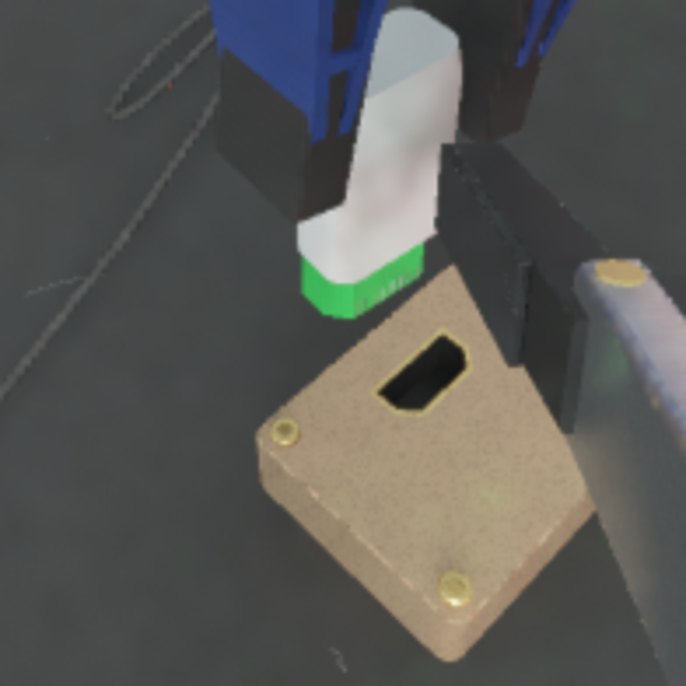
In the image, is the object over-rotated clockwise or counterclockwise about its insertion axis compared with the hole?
clockwise

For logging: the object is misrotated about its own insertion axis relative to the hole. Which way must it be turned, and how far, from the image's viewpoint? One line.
counterclockwise 7 degrees

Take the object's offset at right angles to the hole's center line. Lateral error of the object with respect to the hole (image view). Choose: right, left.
Left

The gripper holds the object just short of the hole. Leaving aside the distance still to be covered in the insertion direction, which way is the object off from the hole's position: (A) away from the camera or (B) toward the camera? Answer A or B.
B

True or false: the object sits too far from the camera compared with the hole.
False

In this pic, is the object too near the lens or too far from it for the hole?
Too near
